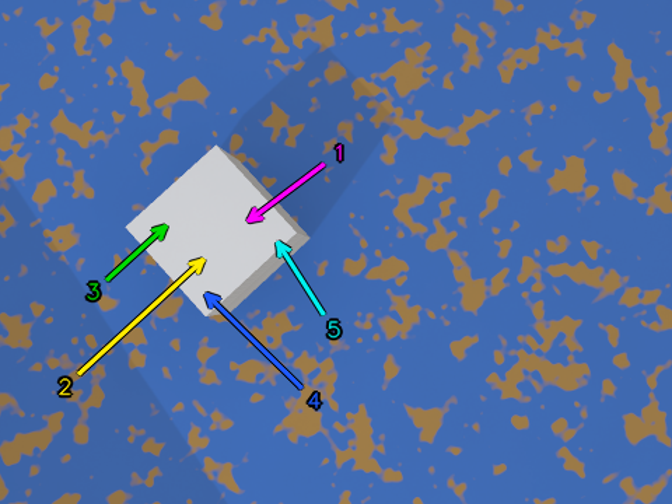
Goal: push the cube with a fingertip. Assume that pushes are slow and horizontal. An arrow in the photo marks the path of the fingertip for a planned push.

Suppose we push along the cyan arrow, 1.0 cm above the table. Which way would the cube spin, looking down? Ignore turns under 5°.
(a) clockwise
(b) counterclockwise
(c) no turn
b
